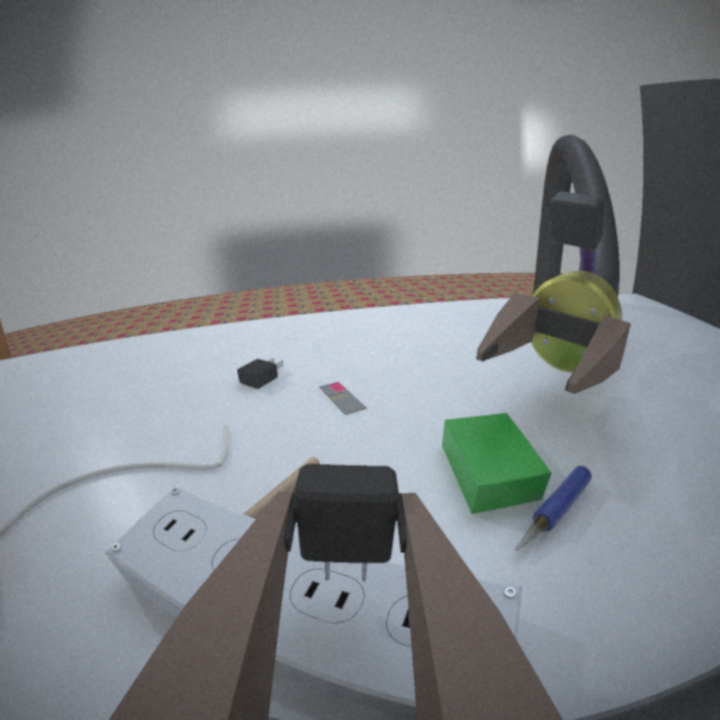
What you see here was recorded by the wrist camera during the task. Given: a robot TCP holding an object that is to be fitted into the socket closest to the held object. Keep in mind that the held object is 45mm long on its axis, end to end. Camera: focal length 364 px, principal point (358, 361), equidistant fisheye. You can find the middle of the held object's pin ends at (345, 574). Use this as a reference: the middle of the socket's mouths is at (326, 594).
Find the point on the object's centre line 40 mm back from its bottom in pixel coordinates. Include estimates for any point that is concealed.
(346, 492)

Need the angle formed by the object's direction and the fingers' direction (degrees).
92°

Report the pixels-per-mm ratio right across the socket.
2.6

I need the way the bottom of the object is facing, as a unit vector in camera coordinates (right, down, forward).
[-0.03, 0.94, 0.33]

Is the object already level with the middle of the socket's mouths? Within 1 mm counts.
No

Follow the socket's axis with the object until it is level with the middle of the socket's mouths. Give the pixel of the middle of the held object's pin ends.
(347, 593)

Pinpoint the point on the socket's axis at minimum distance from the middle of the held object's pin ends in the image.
(323, 576)

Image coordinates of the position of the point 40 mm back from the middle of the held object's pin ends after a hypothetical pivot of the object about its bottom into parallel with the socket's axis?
(338, 500)

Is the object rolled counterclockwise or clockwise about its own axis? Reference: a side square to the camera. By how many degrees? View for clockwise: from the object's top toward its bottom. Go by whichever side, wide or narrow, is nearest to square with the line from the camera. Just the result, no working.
Clockwise, 1°

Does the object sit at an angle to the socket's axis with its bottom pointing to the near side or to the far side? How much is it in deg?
Near side, 5°

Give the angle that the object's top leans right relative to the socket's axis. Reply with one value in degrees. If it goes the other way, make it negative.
4

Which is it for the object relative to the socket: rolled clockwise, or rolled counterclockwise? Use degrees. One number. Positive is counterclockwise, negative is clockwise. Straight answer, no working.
21

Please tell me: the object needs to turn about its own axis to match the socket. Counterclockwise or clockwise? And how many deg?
Clockwise, 21°

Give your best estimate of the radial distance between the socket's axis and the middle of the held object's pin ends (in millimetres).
8.1 mm
